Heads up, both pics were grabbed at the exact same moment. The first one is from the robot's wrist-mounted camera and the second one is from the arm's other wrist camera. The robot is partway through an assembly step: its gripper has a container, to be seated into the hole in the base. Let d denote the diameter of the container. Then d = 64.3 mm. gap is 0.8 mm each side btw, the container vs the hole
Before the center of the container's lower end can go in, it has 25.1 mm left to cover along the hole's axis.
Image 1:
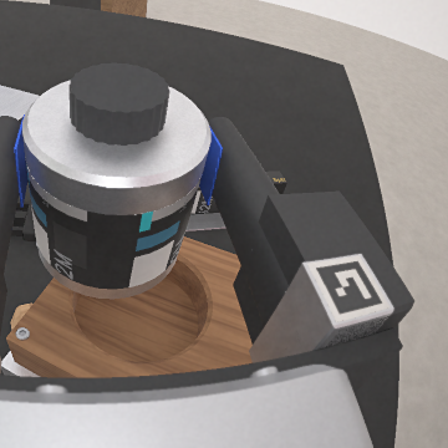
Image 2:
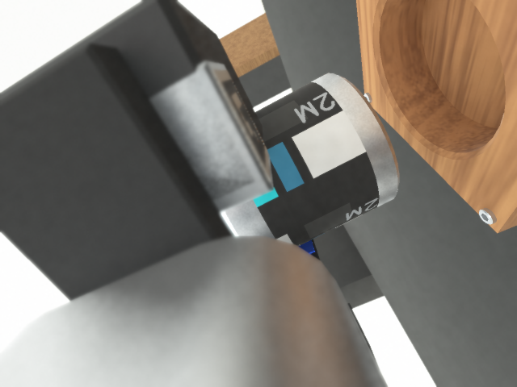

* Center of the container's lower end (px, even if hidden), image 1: x=108, y=239
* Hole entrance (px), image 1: x=141, y=297
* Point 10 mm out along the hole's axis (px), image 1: x=144, y=286
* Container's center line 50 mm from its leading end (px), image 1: x=115, y=154
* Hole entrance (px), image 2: x=422, y=77
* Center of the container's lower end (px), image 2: x=357, y=137
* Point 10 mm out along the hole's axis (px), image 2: x=396, y=89
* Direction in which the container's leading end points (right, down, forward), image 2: [0.89, -0.46, -0.07]
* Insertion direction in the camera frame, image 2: [0.89, -0.44, -0.13]
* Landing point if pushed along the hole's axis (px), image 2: x=409, y=112
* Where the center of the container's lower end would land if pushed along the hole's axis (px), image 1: x=105, y=271

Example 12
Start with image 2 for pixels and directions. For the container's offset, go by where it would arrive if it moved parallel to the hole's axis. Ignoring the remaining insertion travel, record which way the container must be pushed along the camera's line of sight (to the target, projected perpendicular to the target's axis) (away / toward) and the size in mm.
Toward, 21 mm

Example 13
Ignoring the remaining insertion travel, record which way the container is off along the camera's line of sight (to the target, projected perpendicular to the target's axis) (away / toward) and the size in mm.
Away, 21 mm

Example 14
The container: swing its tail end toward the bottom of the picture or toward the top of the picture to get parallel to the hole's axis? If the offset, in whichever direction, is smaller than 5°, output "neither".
neither

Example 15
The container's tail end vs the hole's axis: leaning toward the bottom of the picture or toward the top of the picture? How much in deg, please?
Down, 1.2°

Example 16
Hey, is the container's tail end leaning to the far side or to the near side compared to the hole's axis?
Near side

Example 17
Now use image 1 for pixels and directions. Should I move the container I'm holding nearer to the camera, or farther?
I should move it nearer.

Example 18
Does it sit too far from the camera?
Yes.
